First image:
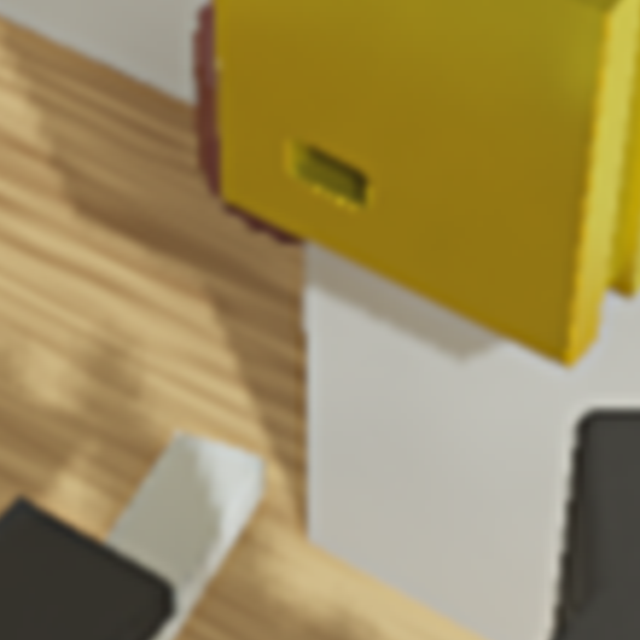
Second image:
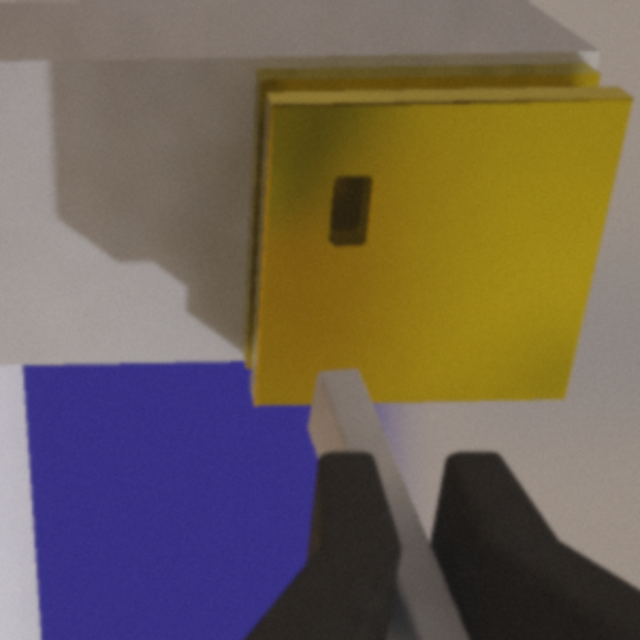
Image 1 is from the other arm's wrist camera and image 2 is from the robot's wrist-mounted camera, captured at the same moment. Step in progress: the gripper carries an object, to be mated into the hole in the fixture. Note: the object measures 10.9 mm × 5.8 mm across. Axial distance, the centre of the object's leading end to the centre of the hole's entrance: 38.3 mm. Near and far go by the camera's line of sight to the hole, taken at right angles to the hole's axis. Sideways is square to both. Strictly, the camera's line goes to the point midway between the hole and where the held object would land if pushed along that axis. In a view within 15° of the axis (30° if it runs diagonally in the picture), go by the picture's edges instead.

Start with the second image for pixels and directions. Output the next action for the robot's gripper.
Swing the object's rear end 14 deg to the near side, pivoting on its leading end. Move the object 12.3 mm right and 7.7 mm to the near side. Then slide it straight in.
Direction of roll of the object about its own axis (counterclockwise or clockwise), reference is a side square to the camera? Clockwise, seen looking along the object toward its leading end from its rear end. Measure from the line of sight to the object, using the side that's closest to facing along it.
clockwise
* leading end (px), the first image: (219, 463)
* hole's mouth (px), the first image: (328, 174)
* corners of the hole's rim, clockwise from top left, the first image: (289, 137), (367, 174), (366, 211), (290, 174)
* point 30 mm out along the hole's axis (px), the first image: (175, 324)
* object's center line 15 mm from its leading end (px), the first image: (163, 550)
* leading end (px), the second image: (333, 401)
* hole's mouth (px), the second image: (350, 211)
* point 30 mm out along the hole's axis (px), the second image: (389, 290)
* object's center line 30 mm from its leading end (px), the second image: (397, 571)
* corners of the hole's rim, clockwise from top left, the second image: (334, 176), (373, 175), (366, 245), (328, 246)
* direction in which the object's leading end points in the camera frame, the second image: [-0.13, -0.73, 0.67]
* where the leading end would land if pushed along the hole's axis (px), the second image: (294, 285)
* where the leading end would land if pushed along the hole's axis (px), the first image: (411, 263)
